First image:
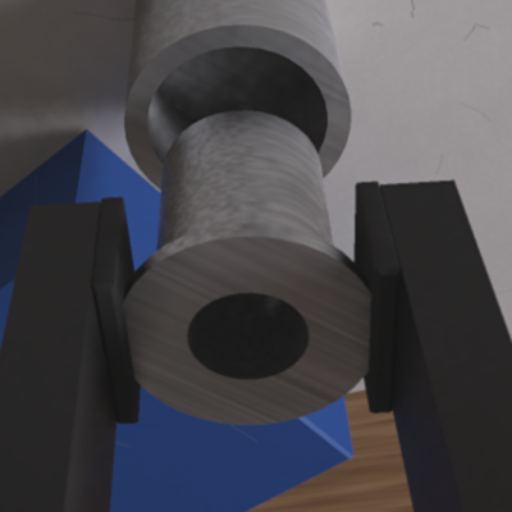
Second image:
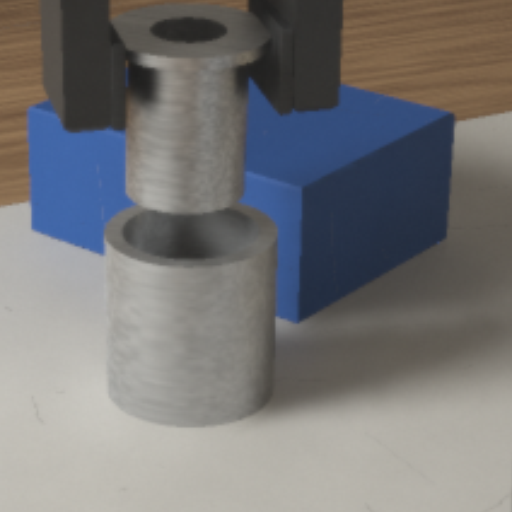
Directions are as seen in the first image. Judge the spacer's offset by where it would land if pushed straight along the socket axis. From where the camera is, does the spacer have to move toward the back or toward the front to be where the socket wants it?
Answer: front
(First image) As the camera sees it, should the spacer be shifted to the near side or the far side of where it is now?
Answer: the near side
